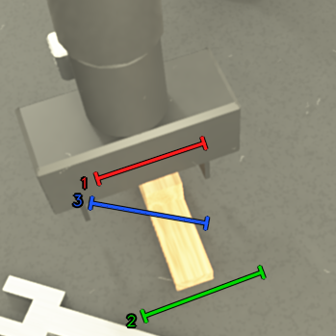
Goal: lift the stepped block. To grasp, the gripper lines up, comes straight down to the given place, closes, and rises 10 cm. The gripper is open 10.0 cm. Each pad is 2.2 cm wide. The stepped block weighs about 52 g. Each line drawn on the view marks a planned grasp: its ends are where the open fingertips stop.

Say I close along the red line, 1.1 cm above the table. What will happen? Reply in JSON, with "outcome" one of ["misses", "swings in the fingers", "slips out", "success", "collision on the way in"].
{"outcome": "success"}
